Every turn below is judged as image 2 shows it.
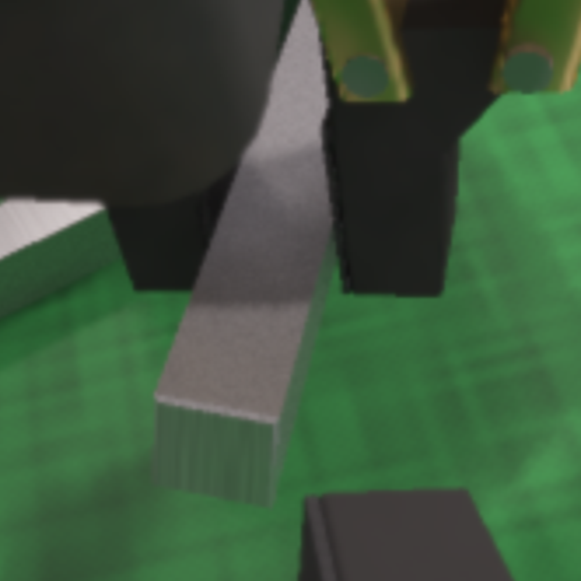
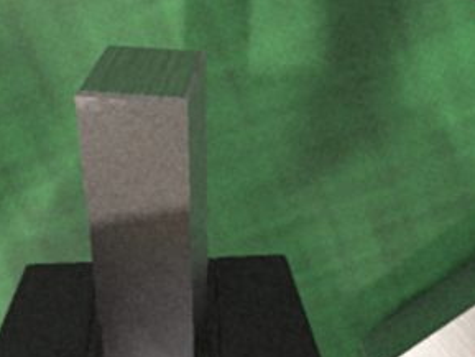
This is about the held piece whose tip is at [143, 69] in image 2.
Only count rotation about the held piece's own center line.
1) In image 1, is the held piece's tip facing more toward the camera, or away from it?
Toward

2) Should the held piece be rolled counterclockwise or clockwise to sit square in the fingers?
Counterclockwise
